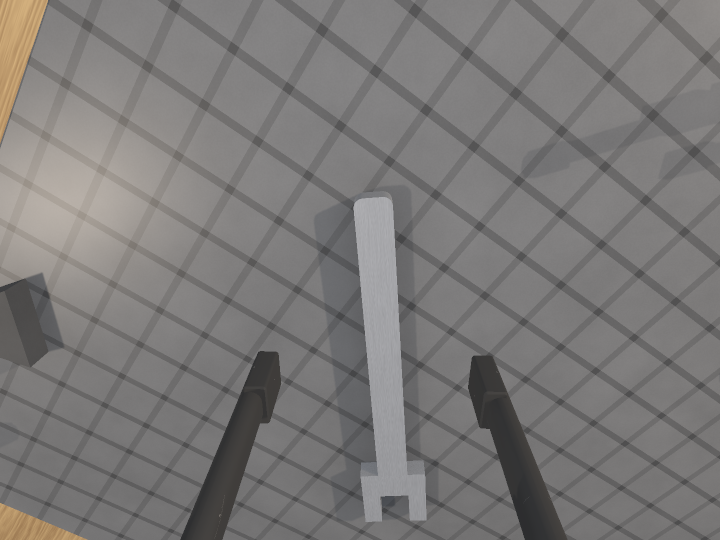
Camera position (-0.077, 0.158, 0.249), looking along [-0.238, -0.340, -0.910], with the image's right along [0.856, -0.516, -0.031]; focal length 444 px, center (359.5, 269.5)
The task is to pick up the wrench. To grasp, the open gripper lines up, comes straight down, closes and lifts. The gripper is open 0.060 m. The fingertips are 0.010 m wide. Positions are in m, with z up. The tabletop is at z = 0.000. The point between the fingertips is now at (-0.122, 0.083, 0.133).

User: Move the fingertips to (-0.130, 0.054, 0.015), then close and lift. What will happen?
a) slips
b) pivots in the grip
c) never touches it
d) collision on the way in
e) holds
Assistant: c

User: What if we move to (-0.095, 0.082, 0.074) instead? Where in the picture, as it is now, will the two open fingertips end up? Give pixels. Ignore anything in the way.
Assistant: (359, 258) and (501, 260)

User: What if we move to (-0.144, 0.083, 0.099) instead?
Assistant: (252, 337) and (402, 340)
